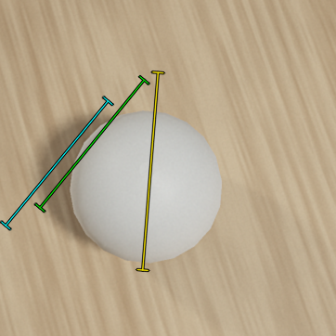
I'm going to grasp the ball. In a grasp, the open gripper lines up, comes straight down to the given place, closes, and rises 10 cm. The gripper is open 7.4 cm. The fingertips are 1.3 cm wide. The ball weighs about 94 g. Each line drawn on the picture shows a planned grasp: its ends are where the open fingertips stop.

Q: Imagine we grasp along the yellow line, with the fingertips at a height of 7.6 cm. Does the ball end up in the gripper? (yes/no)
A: no
